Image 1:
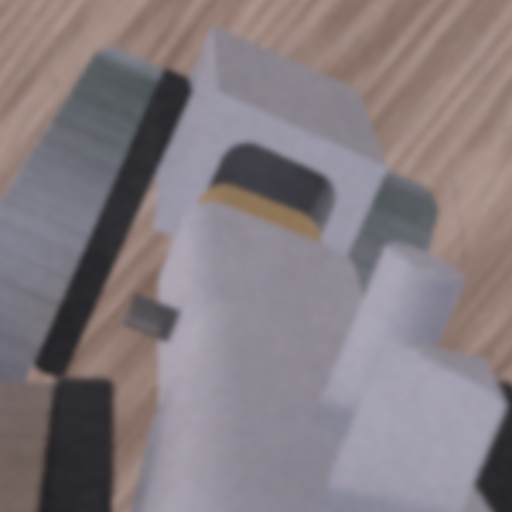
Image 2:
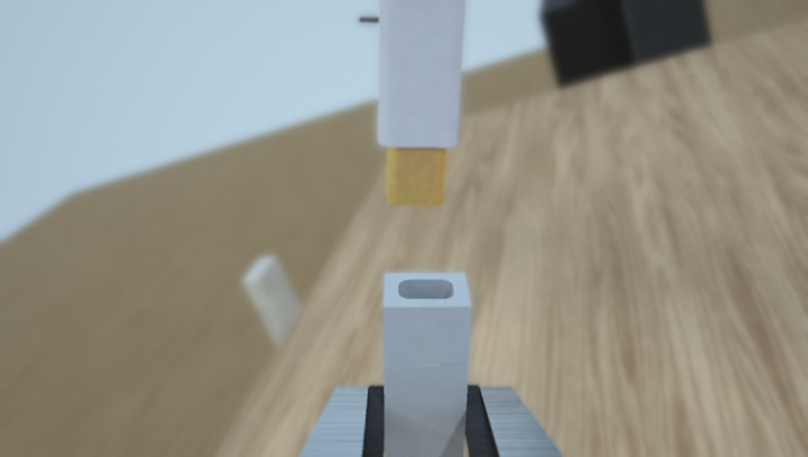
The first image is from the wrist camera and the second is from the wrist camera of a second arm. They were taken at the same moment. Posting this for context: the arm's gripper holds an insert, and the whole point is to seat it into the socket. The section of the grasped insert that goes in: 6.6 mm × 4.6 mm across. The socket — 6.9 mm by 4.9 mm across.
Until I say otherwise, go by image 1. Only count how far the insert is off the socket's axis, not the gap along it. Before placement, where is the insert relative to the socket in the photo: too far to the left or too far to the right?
It's too far to the left.

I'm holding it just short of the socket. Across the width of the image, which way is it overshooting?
To the left.

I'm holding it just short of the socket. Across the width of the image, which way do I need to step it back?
To the right.
